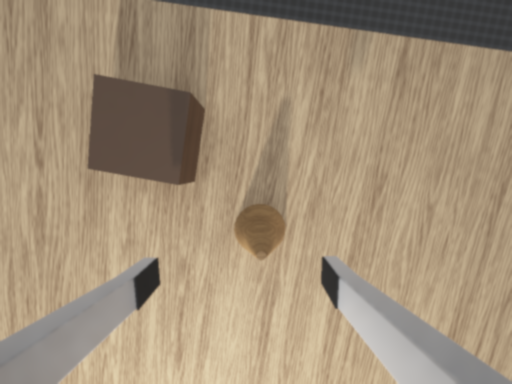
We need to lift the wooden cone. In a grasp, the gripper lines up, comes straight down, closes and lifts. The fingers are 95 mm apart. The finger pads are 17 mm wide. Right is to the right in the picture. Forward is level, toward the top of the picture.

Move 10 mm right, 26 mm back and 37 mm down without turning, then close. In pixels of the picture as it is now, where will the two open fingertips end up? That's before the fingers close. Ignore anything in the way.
[198, 275] and [315, 274]

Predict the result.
The fingers miss it, and close on air.
